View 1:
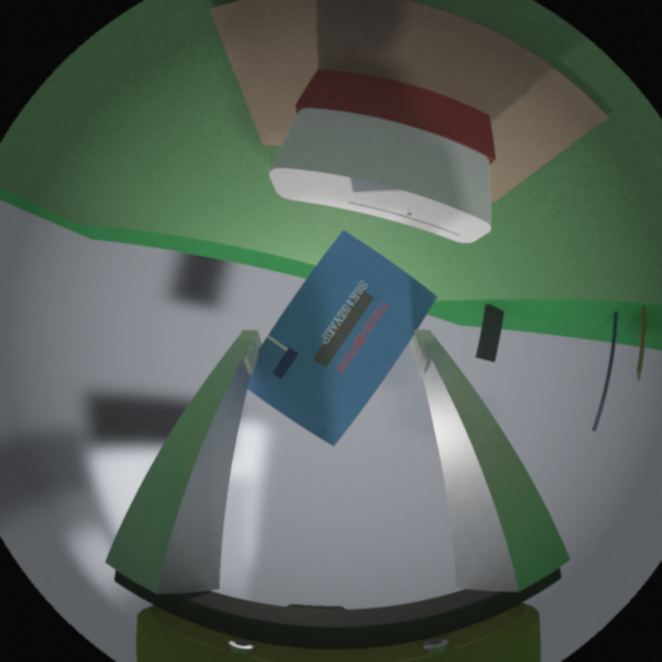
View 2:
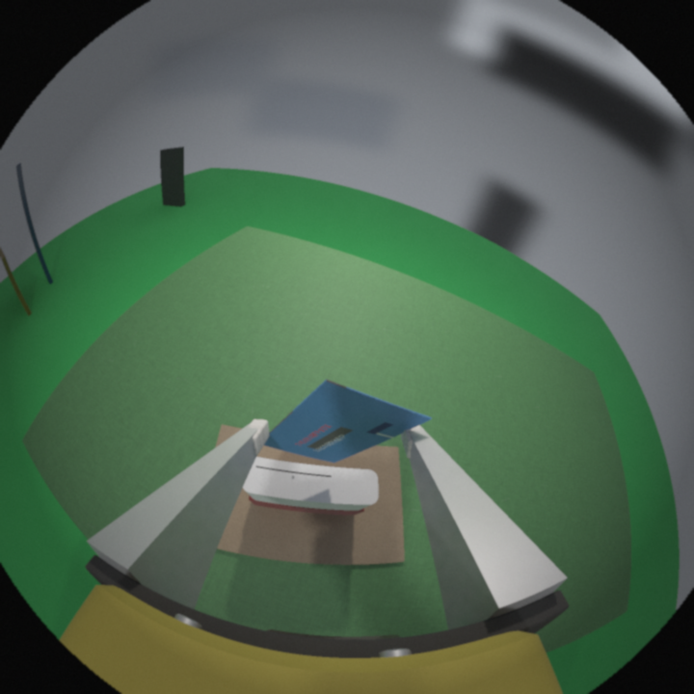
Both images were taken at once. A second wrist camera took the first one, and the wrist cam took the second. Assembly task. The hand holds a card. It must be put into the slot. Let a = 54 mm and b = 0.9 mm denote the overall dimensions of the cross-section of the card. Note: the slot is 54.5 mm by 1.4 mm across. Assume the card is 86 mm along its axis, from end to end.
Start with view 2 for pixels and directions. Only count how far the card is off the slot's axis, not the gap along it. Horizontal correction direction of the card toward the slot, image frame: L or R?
L

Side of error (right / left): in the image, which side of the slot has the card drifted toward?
Right

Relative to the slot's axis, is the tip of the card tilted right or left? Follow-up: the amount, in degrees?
left, 22 degrees

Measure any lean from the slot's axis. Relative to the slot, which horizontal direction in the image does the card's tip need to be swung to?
Right

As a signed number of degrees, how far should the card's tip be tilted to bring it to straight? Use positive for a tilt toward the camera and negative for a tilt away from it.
+2°

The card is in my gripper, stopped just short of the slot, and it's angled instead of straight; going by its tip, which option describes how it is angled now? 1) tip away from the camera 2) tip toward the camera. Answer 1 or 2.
1

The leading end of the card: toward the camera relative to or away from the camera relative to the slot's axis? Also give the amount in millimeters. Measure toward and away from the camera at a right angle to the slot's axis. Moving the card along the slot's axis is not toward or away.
away, 7 mm

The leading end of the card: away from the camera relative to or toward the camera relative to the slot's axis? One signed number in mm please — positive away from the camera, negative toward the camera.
7

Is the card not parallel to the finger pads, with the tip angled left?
yes
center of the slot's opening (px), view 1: (407, 217)
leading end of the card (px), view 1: (391, 262)
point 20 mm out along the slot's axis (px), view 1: (400, 256)
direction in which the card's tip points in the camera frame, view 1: [0.57, -0.82, -0.01]
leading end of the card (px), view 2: (298, 454)
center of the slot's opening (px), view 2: (293, 472)
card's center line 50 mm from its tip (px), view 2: (338, 431)
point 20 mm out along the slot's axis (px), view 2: (294, 464)
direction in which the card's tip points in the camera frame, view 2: [-0.57, 0.52, 0.64]
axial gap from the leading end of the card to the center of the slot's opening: 21 mm
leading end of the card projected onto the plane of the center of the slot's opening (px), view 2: (297, 463)
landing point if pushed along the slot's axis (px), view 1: (399, 222)

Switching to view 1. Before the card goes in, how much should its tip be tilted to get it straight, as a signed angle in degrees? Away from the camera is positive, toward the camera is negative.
-5°

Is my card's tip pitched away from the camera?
Yes.

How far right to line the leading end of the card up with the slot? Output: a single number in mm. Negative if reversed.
3

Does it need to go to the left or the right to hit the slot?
right
